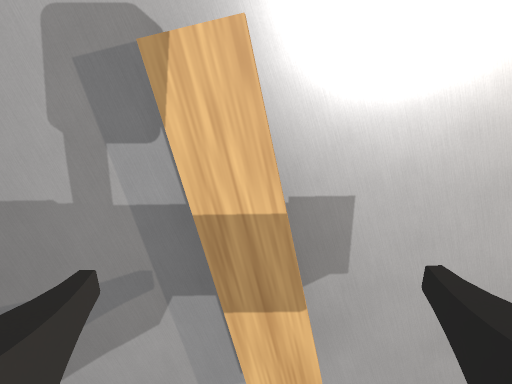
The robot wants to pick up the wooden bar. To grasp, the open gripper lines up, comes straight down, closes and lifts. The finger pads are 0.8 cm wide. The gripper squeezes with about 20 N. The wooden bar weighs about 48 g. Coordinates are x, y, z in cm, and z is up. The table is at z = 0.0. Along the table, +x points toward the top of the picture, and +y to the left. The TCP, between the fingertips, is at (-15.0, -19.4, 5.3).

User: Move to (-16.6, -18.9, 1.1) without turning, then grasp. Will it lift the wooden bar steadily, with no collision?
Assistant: Yes.

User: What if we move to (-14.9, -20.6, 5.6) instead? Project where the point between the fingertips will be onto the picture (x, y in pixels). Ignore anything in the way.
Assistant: (304, 282)

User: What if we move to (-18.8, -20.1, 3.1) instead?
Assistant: (276, 327)

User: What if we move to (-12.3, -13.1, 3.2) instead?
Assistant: (51, 163)

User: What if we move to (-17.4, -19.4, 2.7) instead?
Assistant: (259, 291)

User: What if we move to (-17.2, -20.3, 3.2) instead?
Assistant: (285, 293)

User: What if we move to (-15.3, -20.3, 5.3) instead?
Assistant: (290, 288)
